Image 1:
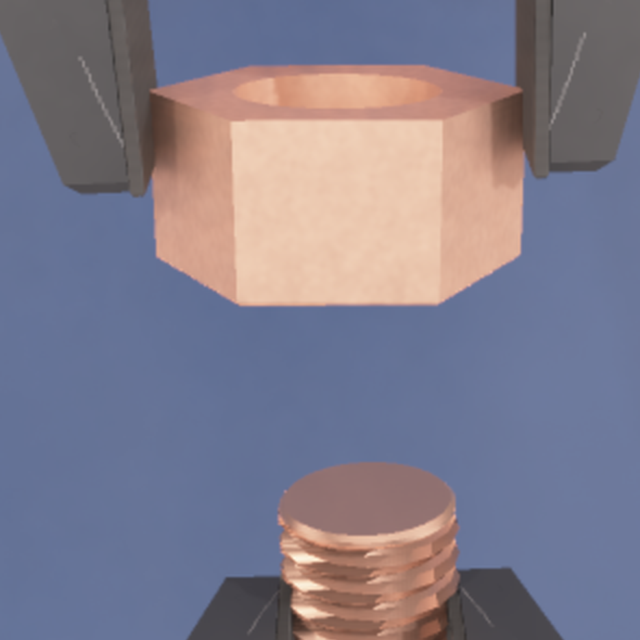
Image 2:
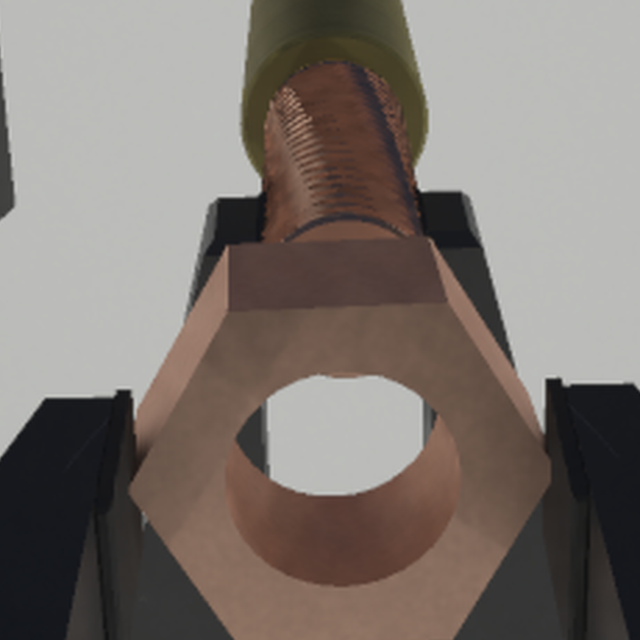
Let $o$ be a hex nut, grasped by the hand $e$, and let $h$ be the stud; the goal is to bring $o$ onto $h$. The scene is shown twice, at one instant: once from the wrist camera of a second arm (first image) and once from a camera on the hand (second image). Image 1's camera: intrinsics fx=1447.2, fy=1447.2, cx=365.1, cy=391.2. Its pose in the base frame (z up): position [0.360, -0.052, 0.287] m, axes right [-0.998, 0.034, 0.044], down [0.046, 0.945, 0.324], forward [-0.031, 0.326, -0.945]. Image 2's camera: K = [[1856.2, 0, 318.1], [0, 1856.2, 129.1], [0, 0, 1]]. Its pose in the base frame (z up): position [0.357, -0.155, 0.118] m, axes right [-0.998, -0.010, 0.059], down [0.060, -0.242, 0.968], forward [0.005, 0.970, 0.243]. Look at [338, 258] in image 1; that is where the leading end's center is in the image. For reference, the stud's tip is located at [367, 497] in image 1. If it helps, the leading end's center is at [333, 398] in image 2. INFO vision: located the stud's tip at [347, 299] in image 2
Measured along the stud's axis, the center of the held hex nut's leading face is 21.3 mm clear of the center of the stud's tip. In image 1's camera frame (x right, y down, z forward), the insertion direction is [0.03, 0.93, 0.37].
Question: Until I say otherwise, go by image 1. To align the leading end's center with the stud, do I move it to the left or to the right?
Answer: Right
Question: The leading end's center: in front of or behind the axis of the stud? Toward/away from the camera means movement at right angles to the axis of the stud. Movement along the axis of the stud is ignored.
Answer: Behind
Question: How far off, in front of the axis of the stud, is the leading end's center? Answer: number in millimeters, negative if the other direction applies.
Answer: -1
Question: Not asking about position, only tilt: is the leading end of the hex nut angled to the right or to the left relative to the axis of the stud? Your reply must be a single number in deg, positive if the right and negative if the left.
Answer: -2
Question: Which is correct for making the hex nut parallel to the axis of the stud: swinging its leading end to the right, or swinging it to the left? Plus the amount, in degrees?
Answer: Right, 2 deg
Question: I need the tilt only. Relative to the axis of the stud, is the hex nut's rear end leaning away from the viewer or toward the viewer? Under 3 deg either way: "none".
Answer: none
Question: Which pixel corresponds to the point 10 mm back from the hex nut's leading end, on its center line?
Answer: [337, 136]
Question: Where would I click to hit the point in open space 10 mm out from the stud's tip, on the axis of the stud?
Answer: [363, 389]
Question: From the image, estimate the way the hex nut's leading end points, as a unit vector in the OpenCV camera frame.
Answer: [0.00, 0.93, 0.36]
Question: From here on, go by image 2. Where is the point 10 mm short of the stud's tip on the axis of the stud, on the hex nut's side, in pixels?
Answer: [350, 345]
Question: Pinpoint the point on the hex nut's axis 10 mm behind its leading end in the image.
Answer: [340, 457]
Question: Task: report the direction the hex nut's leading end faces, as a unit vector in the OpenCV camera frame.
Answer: [-0.04, -0.28, 0.96]
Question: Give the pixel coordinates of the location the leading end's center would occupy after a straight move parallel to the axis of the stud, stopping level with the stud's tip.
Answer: [328, 293]
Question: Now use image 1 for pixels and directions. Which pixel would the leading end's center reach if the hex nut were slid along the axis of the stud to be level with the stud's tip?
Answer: [348, 494]
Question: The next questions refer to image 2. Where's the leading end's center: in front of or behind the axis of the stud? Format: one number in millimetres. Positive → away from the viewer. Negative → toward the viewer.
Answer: -1
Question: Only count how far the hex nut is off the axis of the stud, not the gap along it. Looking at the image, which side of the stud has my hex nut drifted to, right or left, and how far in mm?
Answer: Left, 2 mm
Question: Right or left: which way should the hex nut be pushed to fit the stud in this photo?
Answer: It should be pushed to the right.
